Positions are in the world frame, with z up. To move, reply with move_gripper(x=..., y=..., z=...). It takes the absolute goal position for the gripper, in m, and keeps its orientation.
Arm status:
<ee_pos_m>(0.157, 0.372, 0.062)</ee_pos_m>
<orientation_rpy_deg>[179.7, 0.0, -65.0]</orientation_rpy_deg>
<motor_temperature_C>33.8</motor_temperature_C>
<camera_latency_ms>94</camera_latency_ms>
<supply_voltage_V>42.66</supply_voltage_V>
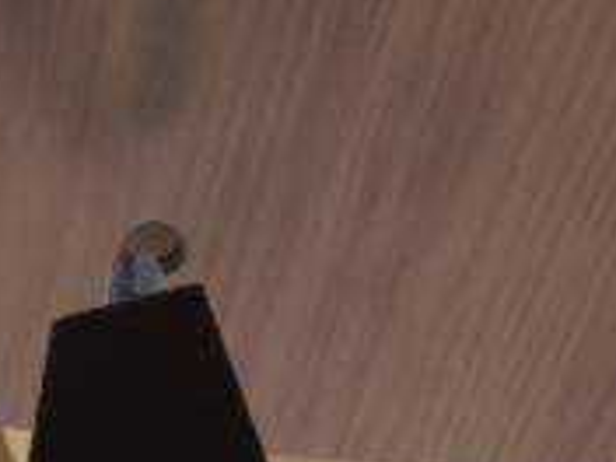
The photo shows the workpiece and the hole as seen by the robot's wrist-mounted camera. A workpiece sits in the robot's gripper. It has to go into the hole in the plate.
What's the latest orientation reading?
[179.7, 0.0, -65.0]
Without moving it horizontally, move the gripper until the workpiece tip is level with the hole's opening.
move_gripper(x=0.157, y=0.372, z=0.054)
